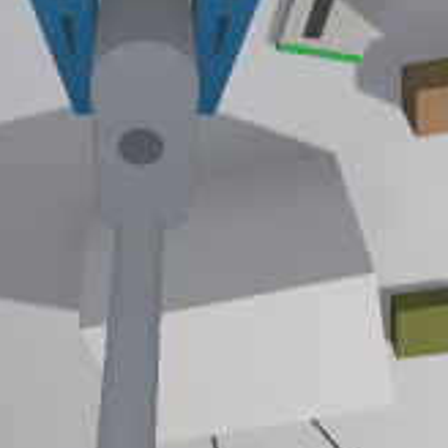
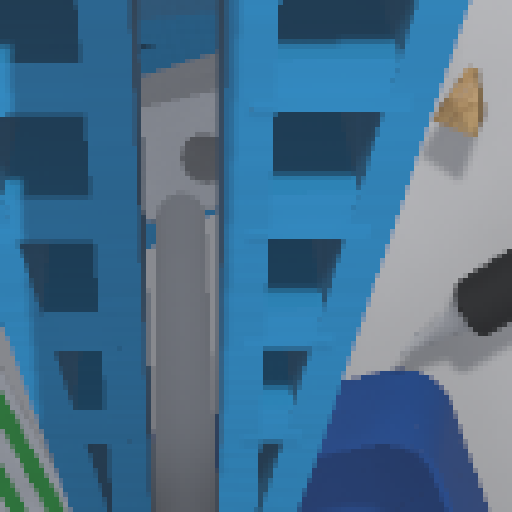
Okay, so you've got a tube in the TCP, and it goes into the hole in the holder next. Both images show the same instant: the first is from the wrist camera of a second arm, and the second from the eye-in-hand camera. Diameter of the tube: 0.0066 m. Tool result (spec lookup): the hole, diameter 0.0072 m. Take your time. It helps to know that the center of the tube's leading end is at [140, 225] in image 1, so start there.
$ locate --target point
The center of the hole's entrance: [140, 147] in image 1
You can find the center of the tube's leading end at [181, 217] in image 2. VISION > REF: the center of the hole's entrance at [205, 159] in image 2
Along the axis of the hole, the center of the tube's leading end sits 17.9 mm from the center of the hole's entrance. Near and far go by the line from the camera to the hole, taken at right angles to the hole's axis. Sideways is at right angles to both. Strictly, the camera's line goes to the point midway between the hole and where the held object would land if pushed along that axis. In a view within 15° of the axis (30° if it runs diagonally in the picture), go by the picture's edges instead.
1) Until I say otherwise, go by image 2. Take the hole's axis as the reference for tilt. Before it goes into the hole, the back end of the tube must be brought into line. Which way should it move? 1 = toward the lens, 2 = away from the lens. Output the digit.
2
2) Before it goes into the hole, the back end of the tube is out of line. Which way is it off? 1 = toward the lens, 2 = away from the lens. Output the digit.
1
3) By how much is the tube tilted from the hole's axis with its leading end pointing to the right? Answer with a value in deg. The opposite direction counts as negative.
-10.5
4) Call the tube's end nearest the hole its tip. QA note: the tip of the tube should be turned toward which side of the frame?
Right
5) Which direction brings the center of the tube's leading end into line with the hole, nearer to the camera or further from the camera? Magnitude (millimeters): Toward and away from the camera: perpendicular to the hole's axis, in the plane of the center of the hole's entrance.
nearer, 0.1 mm
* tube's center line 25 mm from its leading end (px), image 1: [128, 401]
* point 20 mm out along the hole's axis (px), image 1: [140, 236]
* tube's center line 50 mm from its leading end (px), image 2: [184, 427]
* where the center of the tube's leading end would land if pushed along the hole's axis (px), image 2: [205, 159]
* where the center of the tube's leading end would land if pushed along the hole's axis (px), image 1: [140, 146]
